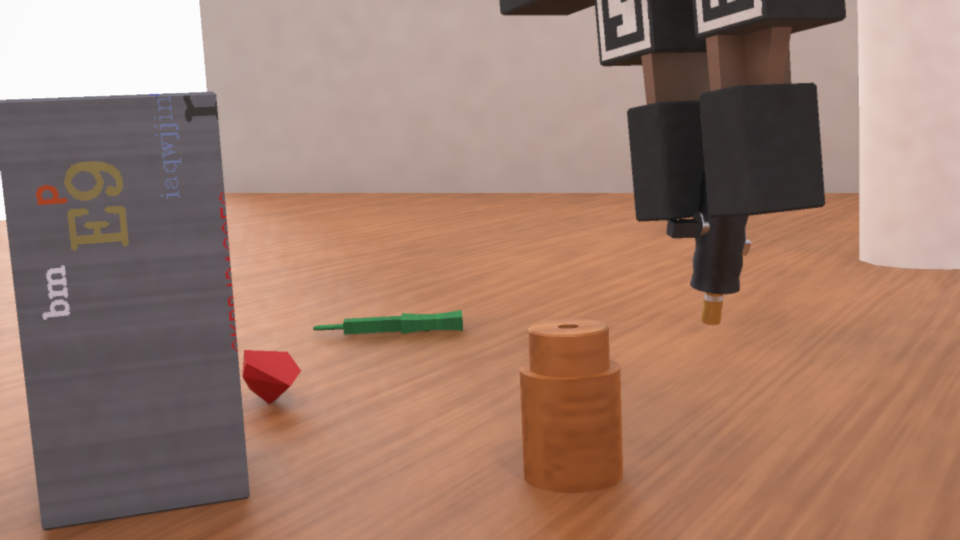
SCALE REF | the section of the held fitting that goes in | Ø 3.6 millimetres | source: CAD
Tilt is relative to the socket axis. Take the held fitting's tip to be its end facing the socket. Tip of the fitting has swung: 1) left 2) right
1
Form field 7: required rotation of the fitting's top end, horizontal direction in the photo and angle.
Left, 6°
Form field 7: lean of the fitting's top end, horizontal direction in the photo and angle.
Right, 6°
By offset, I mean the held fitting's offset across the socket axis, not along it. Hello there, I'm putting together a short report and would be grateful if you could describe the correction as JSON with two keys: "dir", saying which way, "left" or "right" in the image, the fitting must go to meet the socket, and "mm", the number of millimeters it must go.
{"dir": "left", "mm": 26.8}
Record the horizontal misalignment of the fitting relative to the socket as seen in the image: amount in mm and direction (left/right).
26.8 mm right
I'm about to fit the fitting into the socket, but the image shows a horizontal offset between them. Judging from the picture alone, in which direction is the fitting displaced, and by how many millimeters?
Right, 26.8 mm.
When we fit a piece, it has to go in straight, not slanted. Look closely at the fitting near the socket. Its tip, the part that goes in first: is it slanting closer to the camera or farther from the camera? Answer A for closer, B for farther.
B
